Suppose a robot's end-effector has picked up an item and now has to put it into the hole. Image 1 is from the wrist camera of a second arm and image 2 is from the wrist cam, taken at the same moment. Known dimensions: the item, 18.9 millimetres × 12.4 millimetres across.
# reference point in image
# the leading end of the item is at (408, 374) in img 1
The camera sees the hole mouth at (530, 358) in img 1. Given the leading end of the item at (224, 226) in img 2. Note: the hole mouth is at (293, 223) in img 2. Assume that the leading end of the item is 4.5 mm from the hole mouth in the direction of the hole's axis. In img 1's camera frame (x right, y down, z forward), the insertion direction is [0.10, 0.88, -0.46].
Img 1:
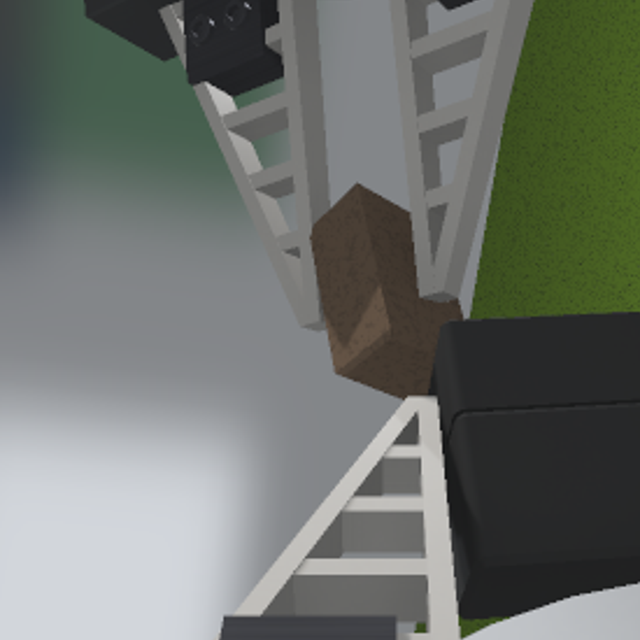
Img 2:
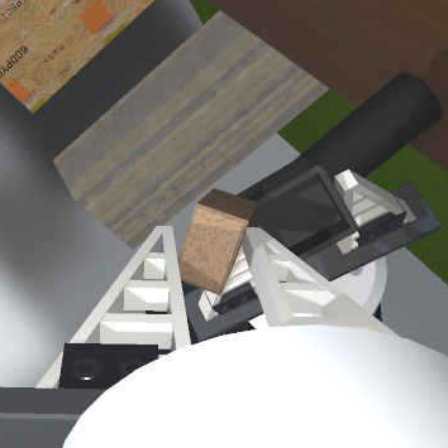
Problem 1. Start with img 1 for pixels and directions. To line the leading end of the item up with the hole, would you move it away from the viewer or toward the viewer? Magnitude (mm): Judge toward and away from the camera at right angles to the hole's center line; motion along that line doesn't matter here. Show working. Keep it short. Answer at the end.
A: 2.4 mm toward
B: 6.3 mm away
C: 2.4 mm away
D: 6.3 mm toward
Img 1: tip at (408, 374), hole at (530, 358)
Img 2: tip at (224, 226), hole at (293, 223)
Let g be the gap along the axis, d the offset away from img 1's camera, and s the offset to the right in img 1
s ≈ -18.1 mm
In img 1 it looks 1.3 mm out along the axis: 0.86 g - 0.52 d - 0.04 s = 1.3
In img 2 it looks -7.8 mm out along the axis: 0.22 g - 0.96 d + 0.15 s = -7.8
Solving: g = 4.5 mm, d = 6.3 mm
Answer: D
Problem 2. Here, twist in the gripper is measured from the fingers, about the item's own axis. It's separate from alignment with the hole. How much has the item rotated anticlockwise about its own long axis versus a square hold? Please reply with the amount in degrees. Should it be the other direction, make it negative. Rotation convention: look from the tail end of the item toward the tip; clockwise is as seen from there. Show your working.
Across its tip, its midline runs from (384, 392) to (432, 355)
Square in the fingers, that would run from (378, 389) to (438, 359)
So it's rolled about 16° clockwise
Answer: -16
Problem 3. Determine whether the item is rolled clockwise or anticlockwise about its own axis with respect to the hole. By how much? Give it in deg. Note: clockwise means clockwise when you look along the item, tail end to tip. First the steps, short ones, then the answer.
Across its tip, its midline runs from (384, 392) to (432, 355)
Matched to the hole, that would run from (406, 394) to (410, 353)
So it's rolled about 40° anticlockwise
Answer: anticlockwise, 40°
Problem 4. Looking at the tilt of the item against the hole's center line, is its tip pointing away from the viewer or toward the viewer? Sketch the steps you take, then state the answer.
Tip at (408, 374)
30 mm back along its center line: (375, 231)
If it were straight, that would be at (388, 221)
The difference has a component of 6.2 px away from the viewer
At about 3.94 px/mm, that's 6.2 / 3.94 = 1.6 mm
Its tail end leans asin(1.6 / 30) = 3° that way, so its tip points toward the viewer
Answer: toward
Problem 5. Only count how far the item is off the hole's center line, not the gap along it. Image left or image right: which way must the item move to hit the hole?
Image right
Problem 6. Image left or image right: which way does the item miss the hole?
Image left
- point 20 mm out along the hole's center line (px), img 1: (509, 248)
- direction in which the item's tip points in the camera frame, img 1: [0.17, 0.84, -0.51]
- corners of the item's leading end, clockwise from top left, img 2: (216, 191), (253, 203), (232, 260), (196, 247)
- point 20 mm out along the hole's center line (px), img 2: (302, 239)
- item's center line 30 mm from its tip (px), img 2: (209, 249)
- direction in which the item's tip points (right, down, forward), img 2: [0.31, -0.24, 0.92]
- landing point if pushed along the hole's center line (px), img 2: (224, 223)
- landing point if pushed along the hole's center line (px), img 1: (411, 400)
